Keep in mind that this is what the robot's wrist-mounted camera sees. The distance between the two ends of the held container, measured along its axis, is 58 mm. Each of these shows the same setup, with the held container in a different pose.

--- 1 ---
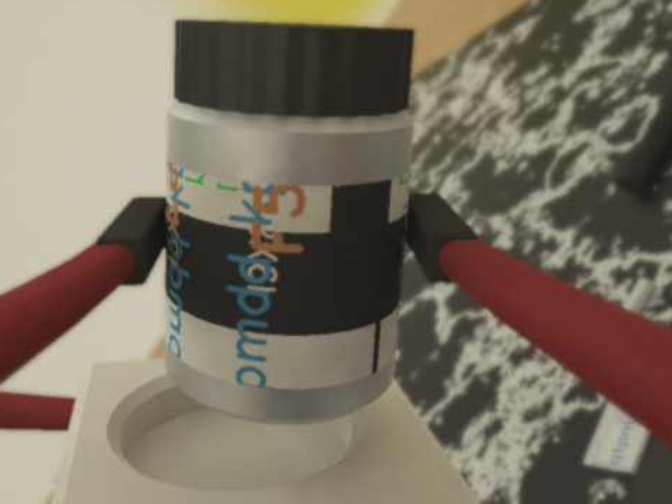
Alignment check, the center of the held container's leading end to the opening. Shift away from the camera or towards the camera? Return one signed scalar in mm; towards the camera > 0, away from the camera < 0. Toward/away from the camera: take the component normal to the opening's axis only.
-2.3
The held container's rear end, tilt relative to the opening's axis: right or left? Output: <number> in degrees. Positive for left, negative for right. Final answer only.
-3

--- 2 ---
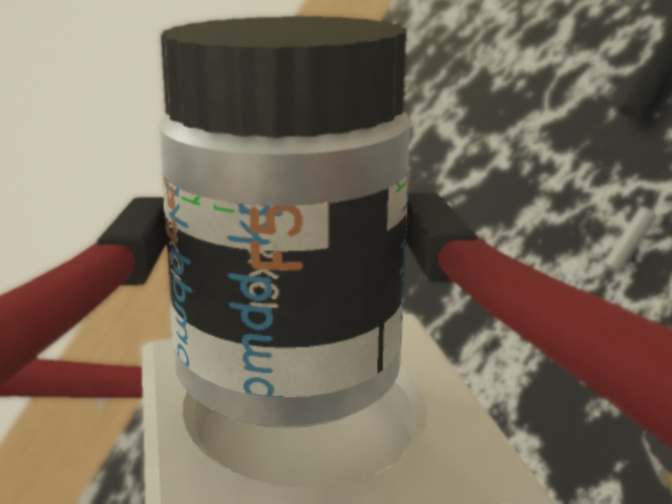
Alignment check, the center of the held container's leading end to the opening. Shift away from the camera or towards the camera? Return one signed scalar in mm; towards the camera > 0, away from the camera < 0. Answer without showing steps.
-4.6
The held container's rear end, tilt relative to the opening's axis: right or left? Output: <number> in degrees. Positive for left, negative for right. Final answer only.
0

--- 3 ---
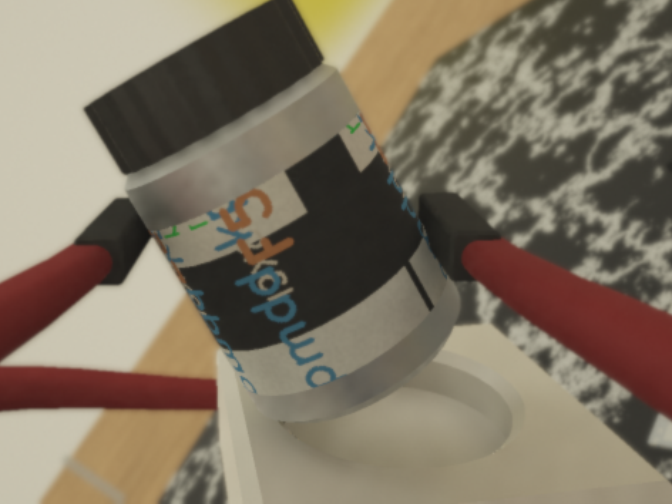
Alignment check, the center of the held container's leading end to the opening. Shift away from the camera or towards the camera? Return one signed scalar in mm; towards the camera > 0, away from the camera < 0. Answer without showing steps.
-5.5
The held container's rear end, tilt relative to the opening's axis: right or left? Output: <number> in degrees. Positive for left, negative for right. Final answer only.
28

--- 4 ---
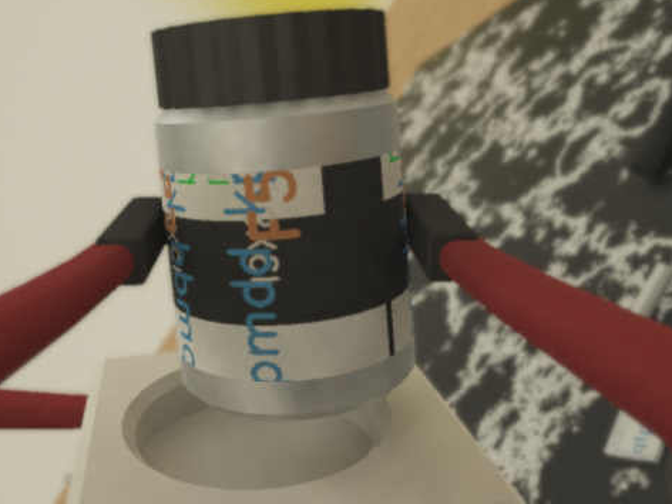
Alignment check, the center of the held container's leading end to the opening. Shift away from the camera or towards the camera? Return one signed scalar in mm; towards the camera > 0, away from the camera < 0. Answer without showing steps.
1.4
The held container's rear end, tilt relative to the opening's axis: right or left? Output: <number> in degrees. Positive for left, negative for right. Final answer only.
3

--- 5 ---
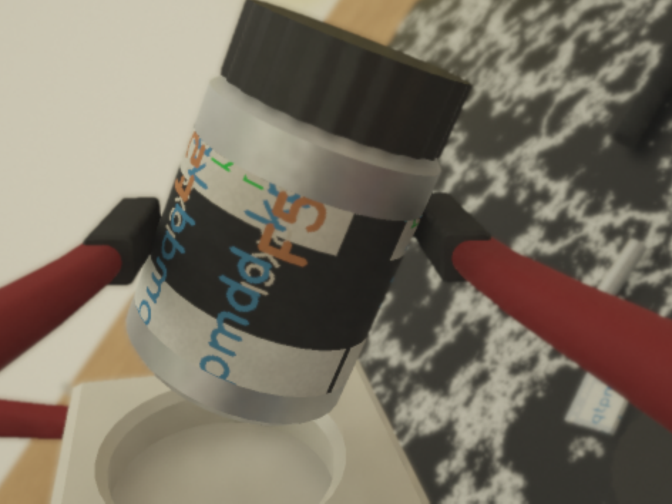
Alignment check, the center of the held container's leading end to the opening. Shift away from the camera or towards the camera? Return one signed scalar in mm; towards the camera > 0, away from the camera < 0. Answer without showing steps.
-0.3
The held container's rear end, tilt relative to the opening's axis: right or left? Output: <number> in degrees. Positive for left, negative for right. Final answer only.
-22

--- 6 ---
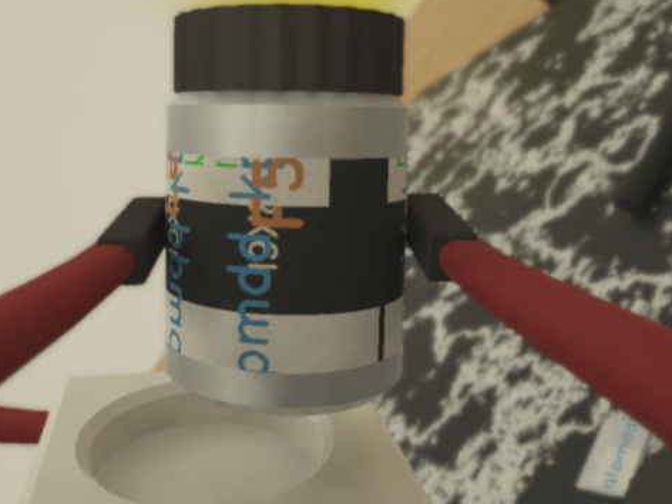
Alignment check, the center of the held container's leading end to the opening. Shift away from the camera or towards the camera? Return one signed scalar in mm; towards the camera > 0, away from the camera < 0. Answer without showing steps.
-5.2
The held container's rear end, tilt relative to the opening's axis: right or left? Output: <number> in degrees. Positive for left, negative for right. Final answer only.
-1

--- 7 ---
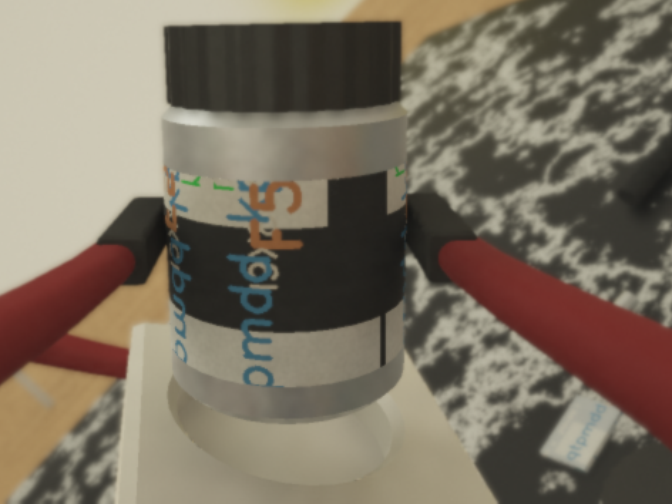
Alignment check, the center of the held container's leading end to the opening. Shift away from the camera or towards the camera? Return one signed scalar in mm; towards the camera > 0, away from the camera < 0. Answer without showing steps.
-9.8
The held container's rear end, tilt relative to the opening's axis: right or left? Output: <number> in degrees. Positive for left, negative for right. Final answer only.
10

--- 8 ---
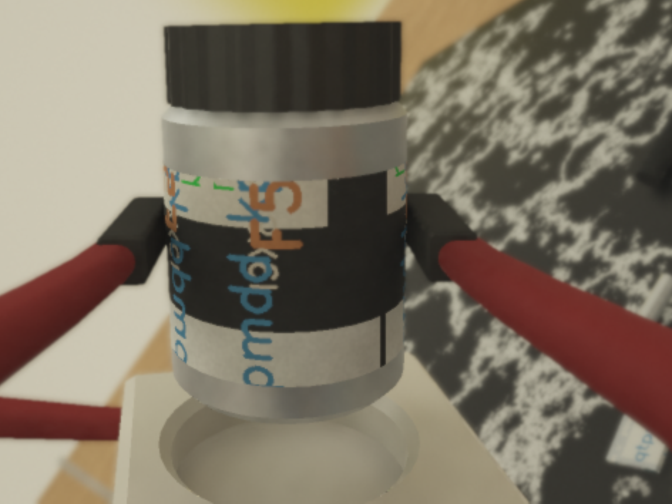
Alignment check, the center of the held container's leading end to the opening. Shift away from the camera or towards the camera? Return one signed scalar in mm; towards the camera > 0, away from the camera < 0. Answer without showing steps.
0.0
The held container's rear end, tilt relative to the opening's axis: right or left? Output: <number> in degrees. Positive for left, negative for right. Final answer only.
0
